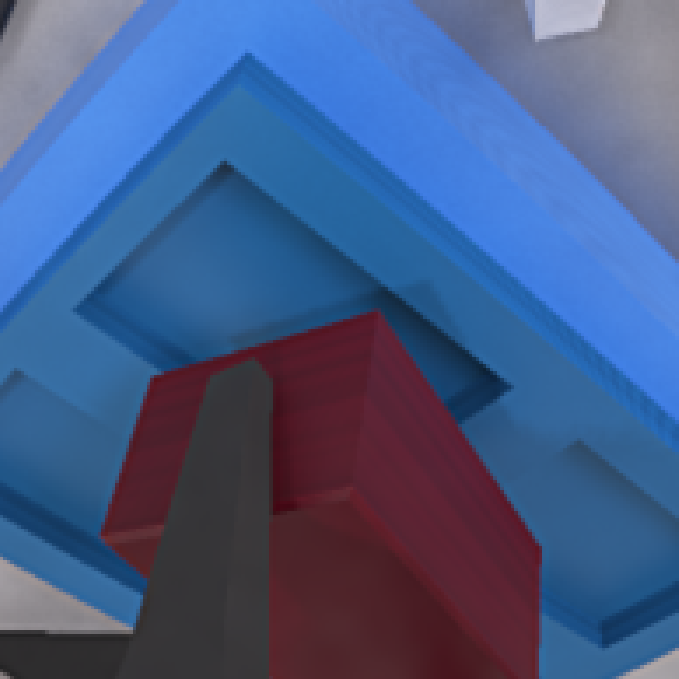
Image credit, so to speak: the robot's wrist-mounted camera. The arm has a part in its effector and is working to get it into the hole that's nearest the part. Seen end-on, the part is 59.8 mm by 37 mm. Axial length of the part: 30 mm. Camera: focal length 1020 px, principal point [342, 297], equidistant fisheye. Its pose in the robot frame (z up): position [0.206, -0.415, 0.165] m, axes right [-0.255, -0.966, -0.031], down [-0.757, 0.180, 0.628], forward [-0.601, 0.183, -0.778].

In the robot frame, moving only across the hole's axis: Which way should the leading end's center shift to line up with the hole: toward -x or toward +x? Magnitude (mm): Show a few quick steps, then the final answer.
Move to the right ≈ -11.1 mm, along [-0.30, -0.95, 0.00]
Move further from the camera ≈ -10.1 mm, along [-0.95, 0.30, 0.00]
x: -11.1 × -0.3 + -10.1 × -0.95 = 12.9 mm
Answer: +x, 12.9 mm

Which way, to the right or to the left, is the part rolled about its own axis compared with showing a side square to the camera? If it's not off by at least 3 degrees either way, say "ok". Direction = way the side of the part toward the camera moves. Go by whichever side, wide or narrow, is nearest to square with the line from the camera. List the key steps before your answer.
Across its leading end, its midline runs from [265, 485] to [466, 441]
Square to the camera, that would run from [248, 448] to [474, 480]
So it's rolled about 33° to the left
Answer: Left

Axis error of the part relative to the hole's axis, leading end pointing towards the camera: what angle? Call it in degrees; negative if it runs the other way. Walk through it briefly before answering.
Leading end at [361, 465]
20 mm back along its center line: [344, 576]
If it were straight, that would be at [358, 570]
The difference has a component of 8.0 px further from the camera
At about 4.08 px/mm, that's 8.0 / 4.08 = 2.0 mm
Its back end leans asin(2.0 / 20) = 6° that way, so its leading end points nearer to the camera
Answer: 6

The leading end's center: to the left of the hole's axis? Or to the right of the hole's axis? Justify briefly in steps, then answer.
Leading end at [361, 465], hole at [296, 350]
Gap along the axis ≈ 14.2 mm
Pushed straight in, it lands at [362, 400]
Its miss has a component of 69.3 px to the right
Scale that way ≈ 6.24 px/mm
Offset = 69.3 / 6.24 = 11.1 mm
Answer: Right

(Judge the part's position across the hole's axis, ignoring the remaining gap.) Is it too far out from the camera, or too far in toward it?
Too far out from the camera, 10.1 mm.

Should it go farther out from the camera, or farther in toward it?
Farther in toward the camera, 10.1 mm.

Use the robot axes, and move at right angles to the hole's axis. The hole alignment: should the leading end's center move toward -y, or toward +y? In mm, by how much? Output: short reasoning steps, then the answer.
Move to the right ≈ -11.1 mm, along [-0.30, -0.95, 0.00]
Move further from the camera ≈ -10.1 mm, along [-0.95, 0.30, 0.00]
y: -11.1 × -0.95 + -10.1 × 0.3 = 7.5 mm
Answer: +y, 7.5 mm

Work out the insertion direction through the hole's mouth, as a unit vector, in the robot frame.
[0.00, 0.00, -1.00]

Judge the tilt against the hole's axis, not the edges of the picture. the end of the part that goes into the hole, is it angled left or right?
right

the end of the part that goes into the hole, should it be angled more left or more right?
left

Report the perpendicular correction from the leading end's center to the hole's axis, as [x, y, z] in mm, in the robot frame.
[13.0, 7.5, 0.0]

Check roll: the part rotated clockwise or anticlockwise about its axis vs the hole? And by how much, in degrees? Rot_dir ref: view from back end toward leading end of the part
Clockwise, 18 degrees

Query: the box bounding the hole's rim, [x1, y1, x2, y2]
[72, 159, 514, 494]

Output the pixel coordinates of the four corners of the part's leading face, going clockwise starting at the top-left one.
[162, 373], [376, 310], [534, 540], [350, 574]

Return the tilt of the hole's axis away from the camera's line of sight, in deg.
42 degrees

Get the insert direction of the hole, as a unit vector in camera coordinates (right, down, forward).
[0.03, -0.63, 0.78]

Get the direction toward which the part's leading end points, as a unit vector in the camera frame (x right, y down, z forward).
[0.13, -0.69, 0.71]

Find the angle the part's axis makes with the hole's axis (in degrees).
8 degrees
